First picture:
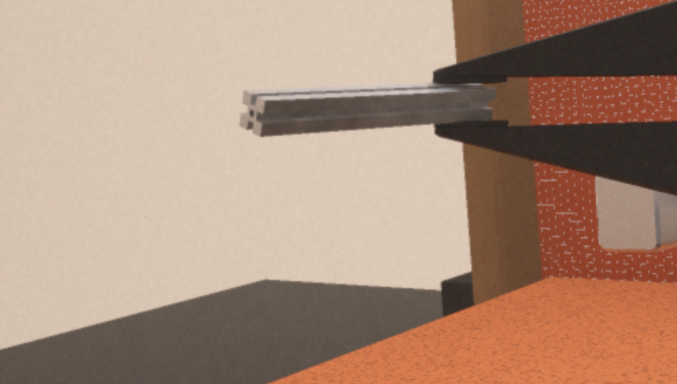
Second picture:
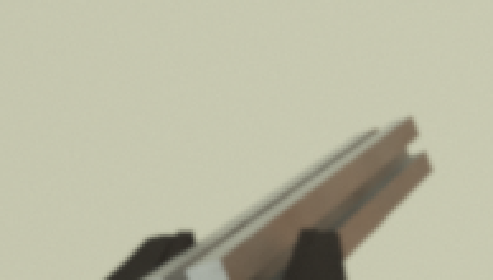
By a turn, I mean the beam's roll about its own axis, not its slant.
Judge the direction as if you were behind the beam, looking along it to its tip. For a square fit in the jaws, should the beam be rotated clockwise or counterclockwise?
Clockwise
